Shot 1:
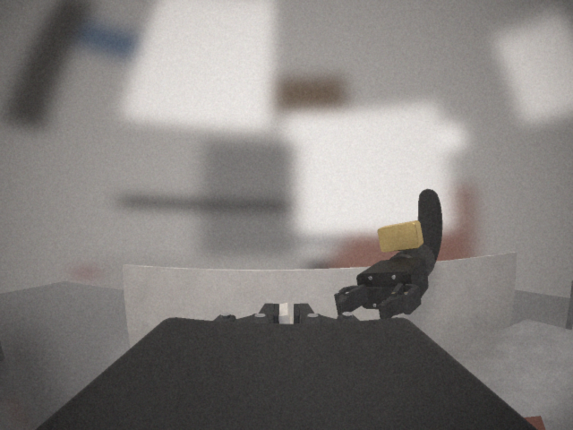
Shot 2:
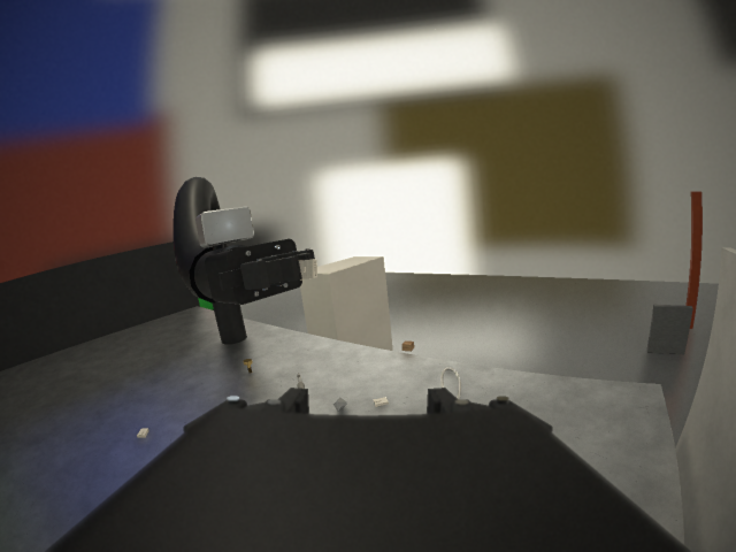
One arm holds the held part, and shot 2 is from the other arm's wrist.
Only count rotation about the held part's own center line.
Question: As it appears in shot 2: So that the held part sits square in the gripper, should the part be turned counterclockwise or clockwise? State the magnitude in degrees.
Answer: 12 degrees counterclockwise
